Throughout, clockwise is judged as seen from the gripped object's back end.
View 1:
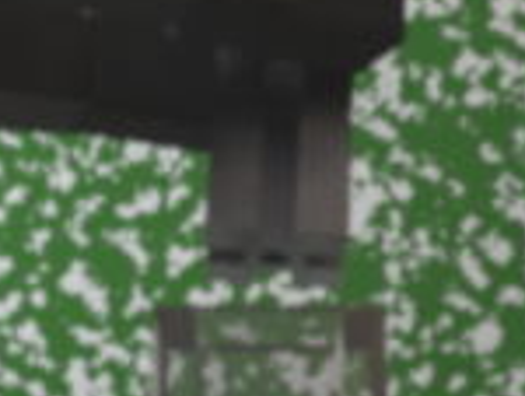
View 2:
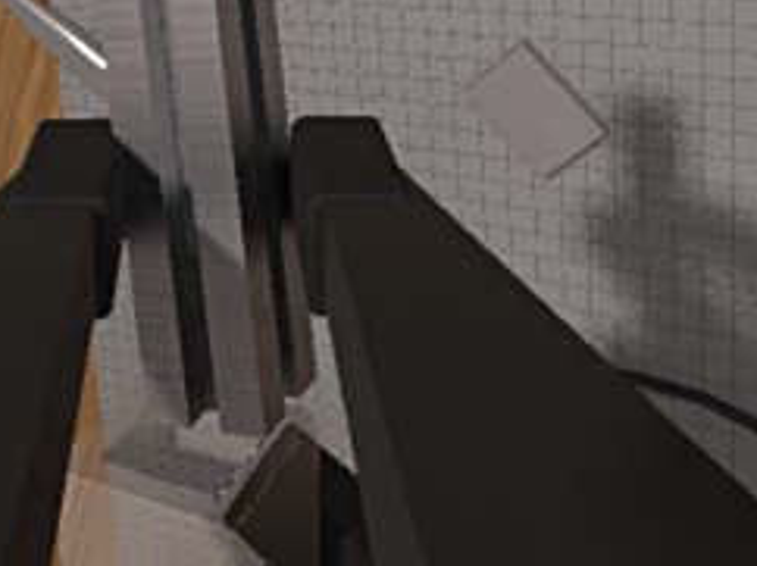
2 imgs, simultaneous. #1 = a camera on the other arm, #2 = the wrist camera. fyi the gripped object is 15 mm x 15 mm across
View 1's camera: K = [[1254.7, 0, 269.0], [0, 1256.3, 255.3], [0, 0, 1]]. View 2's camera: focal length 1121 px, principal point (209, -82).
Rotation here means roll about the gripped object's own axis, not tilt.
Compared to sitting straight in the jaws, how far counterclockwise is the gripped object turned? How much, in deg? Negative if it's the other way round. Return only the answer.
-28
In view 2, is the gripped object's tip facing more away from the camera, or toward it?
away
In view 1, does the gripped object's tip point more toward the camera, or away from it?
toward
